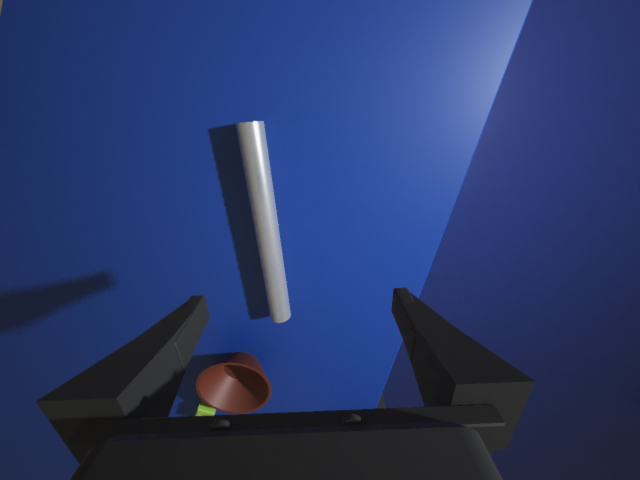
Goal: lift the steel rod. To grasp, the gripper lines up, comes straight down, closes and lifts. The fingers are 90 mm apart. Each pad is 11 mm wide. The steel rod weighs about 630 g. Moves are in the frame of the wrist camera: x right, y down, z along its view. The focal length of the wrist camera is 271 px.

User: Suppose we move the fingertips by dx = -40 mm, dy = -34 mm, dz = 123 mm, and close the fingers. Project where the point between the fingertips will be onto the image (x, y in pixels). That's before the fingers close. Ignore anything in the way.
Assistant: [267, 237]

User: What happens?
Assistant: It slips out of the fingers as they lift.

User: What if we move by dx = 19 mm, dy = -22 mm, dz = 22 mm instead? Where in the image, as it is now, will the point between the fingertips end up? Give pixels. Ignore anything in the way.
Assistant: [336, 255]

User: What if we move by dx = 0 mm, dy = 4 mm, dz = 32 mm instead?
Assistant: [304, 297]

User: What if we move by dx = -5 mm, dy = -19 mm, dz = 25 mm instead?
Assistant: [295, 259]

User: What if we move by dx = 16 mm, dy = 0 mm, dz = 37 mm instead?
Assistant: [330, 289]
